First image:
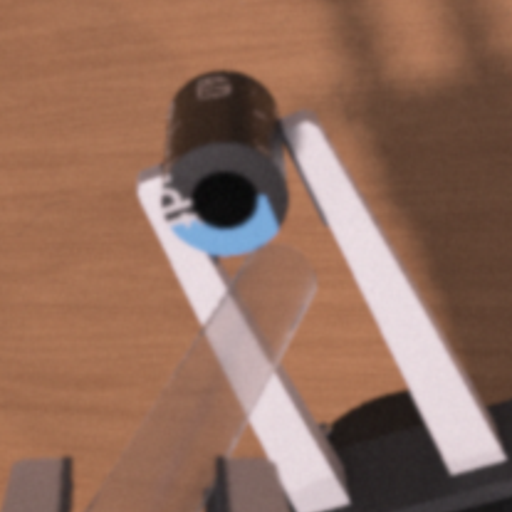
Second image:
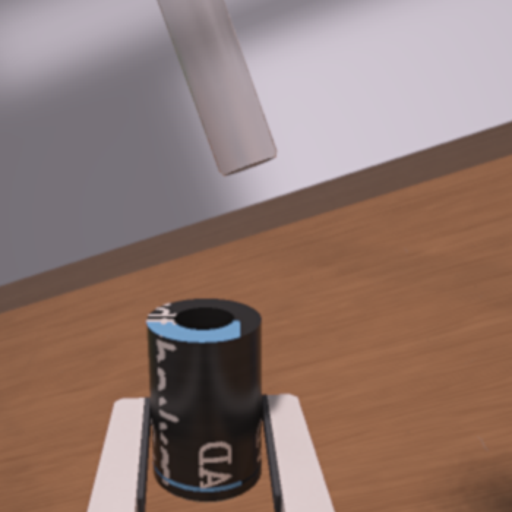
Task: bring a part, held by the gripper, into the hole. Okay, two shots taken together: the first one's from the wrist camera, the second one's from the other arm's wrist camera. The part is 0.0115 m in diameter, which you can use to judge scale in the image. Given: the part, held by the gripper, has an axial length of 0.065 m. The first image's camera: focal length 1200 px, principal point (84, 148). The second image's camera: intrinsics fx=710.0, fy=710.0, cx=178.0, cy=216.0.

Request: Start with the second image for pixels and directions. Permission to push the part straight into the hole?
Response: Not yet. Swing the part's tail end 19.0° right and 6.4° toward the camera, pivoting on its leading end. Move the part 9.2 mm left and 0.7 mm toward the camera. Then guide it straight in.
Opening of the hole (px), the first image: (224, 200)
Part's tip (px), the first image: (282, 272)
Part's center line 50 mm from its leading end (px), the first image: (157, 486)
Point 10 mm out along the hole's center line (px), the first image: (225, 228)
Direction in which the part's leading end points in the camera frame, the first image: [0.43, -0.43, 0.80]
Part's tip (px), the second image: (249, 166)
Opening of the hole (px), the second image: (203, 318)
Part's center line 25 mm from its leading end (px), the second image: (204, 38)
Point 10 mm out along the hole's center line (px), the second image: (202, 270)
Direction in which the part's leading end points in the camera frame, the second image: [0.35, 0.93, 0.10]
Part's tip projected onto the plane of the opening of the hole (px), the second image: (250, 316)
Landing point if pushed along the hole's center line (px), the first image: (273, 181)
